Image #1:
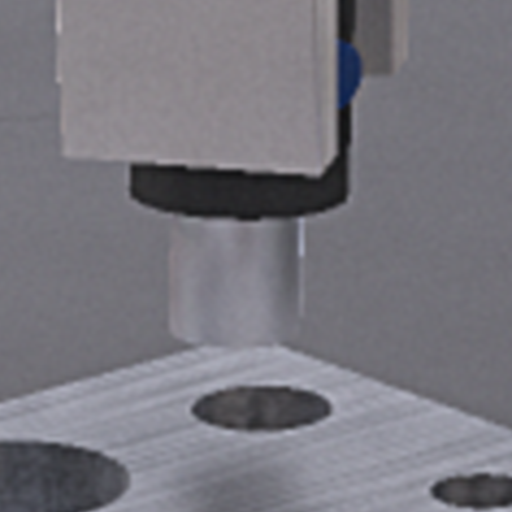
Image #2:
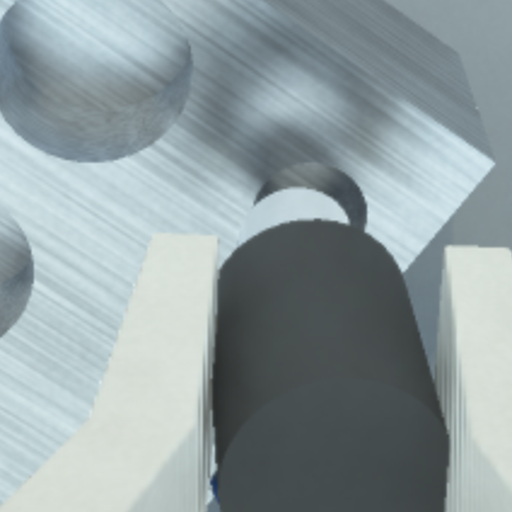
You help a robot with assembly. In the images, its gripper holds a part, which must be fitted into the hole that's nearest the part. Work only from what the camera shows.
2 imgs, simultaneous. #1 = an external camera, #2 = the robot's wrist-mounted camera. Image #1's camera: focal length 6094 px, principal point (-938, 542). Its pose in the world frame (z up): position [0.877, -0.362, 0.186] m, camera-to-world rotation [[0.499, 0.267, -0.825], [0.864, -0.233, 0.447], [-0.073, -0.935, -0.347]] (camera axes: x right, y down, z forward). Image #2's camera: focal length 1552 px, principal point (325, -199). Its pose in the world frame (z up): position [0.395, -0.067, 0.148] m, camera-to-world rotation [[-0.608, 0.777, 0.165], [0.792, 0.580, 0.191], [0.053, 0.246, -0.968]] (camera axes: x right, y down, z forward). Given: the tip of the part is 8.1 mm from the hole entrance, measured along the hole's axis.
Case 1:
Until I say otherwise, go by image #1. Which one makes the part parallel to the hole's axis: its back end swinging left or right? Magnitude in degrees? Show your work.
Leading end at (233, 331)
10 mm back along its center line: (237, 227)
If it were straight, that would be at (233, 229)
The difference has a component of 4.2 px right
At about 11.05 px/mm, that's 4.2 / 11.05 = 0.4 mm
Its back end leans asin(0.4 / 10) = 2° that way, so its leading end points left
Answer: 2° left
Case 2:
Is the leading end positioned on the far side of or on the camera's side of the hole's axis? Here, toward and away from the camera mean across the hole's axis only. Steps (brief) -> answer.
Image #1: leading end at (233, 331), hole at (262, 408)
Image #2: leading end at (294, 236), hole at (309, 216)
Let g be the gap along the axis, d the offset away from image #1's camera, and s the offset to the right in image #1
s ≈ -2.5 mm
In image #1 it looks 7.1 mm out along the axis: 0.94 g + 0.33 d = 7.1
In image #2 it looks -1.8 mm across the axis (right is positive): 0.99 d + 0.14 s = -1.8
Solving: g = 8.1 mm, d = -1.5 mm
Answer: Camera's side
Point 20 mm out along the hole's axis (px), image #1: (260, 203)
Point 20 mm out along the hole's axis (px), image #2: (318, 318)
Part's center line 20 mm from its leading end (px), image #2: (314, 351)
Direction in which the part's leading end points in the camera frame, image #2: [-0.11, -0.27, 0.96]
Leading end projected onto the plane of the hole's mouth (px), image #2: (292, 198)
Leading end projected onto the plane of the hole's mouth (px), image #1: (234, 413)
